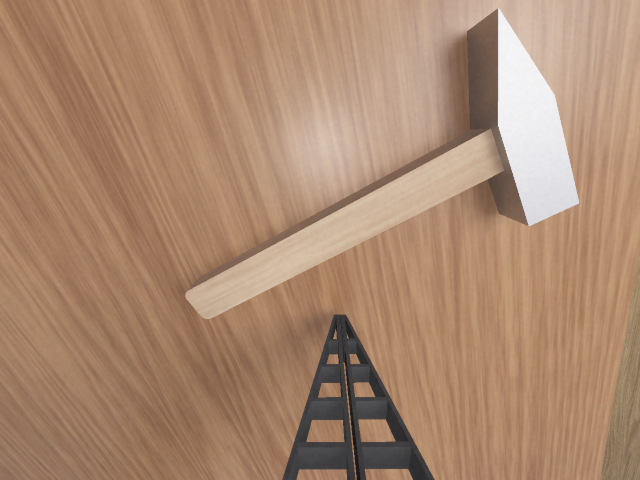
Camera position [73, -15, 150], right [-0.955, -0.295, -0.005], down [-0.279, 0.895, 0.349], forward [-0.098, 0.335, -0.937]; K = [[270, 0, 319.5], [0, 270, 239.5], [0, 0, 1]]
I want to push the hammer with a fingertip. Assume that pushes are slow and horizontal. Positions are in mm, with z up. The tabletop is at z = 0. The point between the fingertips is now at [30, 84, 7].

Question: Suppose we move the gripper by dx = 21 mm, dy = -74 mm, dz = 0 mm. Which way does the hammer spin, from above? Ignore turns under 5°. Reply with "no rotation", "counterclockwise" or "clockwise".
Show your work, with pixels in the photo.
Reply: The push goes from [339, 319] to [347, 198].
In the photo, it goes mostly up.
The center of mass is at [492, 154]. Projected to the push's height, it's at [487, 154].
The push's line passes left of the center of mass.
Pushing up, left of the center of mass, turns it clockwise.
Answer: clockwise

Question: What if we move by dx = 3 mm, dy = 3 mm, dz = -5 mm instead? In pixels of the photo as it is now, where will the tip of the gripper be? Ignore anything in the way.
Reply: [333, 318]

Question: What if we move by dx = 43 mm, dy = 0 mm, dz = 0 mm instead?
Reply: [274, 302]
